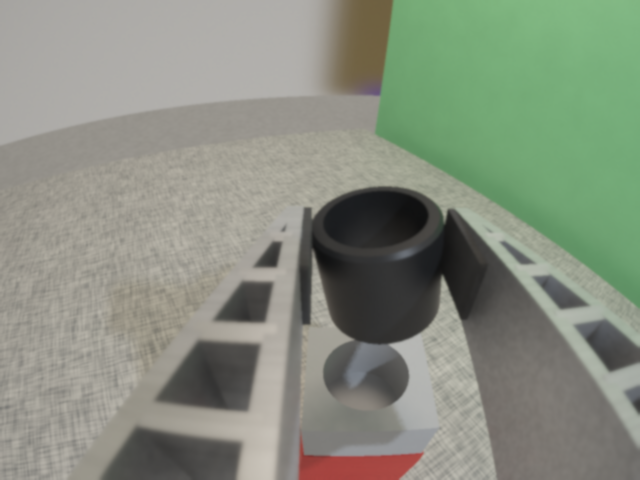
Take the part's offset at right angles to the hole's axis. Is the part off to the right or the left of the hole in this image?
The right

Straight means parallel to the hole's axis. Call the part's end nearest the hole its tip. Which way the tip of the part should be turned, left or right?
It should be turned to the left.

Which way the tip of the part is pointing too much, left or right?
It points too much to the right.

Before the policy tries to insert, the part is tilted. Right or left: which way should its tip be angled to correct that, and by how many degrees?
Left, 10.2 degrees

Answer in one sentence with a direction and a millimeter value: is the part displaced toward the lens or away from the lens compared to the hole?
It is displaced 4.1 mm toward the lens.

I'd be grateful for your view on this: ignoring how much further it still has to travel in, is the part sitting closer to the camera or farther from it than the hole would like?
closer

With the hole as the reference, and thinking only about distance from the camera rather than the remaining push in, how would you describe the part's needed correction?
Further from the camera

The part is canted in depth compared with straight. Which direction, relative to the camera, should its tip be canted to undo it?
Toward the camera
